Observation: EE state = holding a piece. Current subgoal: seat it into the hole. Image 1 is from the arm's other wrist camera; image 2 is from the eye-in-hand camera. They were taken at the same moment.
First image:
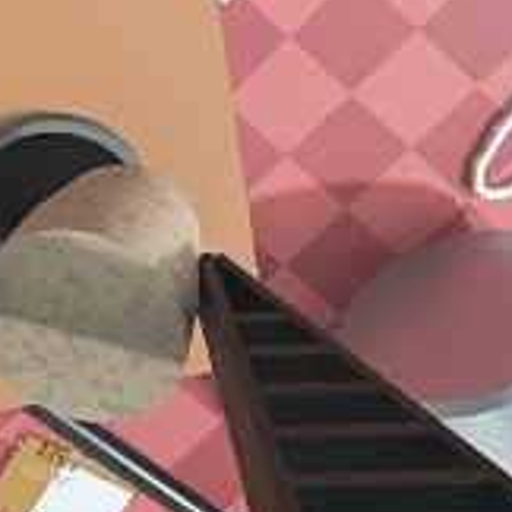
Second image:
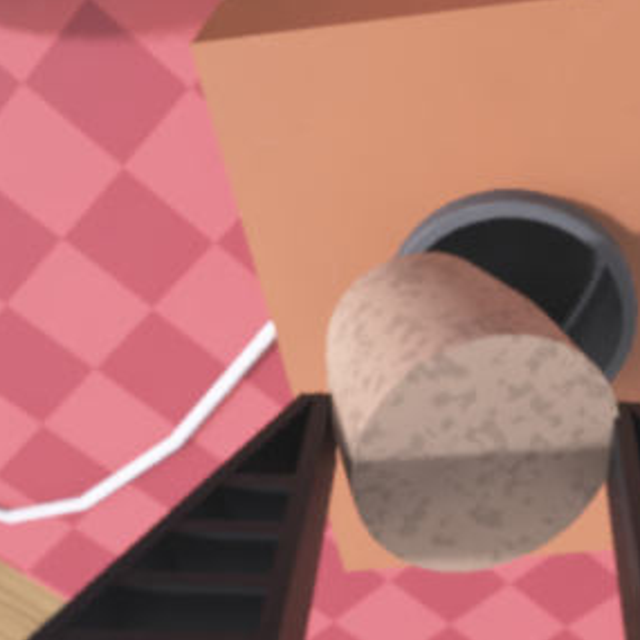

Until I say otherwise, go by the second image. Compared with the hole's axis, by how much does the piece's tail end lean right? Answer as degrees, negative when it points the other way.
20.2
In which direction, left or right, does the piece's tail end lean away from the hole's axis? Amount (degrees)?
20.2° right
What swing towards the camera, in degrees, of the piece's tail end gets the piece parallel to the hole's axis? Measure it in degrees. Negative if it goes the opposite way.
-3.4
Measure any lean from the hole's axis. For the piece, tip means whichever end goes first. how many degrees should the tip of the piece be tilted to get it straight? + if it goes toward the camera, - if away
+3.4°
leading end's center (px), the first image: [127, 231]
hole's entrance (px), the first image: [52, 215]
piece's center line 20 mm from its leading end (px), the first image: [95, 292]
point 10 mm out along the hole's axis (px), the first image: [55, 242]
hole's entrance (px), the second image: [510, 323]
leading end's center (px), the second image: [417, 339]
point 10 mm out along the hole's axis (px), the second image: [509, 361]
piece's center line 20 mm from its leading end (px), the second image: [463, 416]
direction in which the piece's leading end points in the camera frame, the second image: [-0.34, -0.59, 0.73]
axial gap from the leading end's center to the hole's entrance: 6.2 mm
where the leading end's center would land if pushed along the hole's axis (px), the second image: [421, 316]
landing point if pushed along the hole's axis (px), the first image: [123, 215]
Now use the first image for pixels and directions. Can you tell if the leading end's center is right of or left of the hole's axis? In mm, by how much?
12.3 mm right
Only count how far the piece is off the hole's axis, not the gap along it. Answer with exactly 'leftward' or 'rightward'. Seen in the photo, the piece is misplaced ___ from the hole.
rightward
